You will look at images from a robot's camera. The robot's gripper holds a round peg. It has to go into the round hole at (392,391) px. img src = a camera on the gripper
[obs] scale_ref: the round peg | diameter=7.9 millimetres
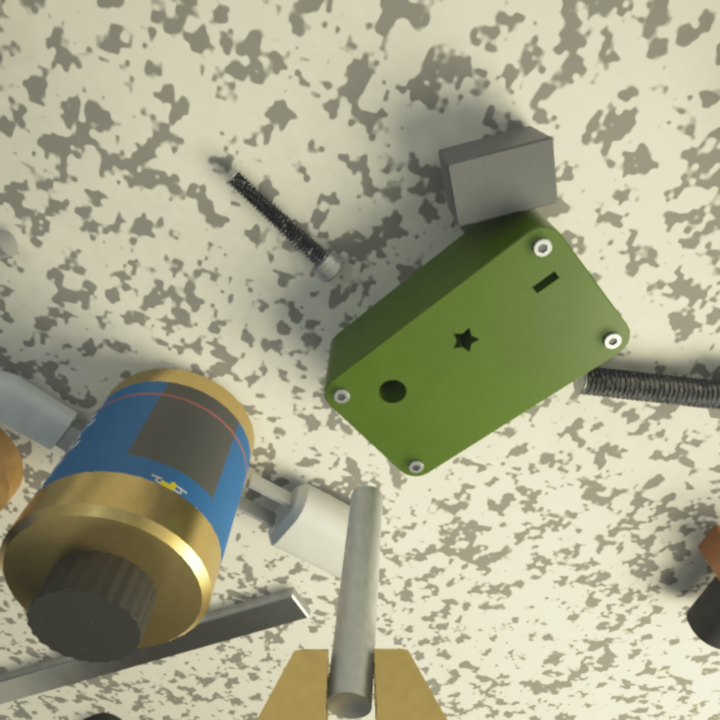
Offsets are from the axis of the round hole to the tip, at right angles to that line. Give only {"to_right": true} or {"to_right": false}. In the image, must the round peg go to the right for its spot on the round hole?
{"to_right": true}
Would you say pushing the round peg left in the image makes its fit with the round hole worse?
Yes
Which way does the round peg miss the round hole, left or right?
left
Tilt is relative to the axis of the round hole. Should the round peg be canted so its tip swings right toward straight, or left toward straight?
Left
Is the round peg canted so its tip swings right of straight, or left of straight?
Right
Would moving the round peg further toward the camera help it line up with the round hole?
Yes
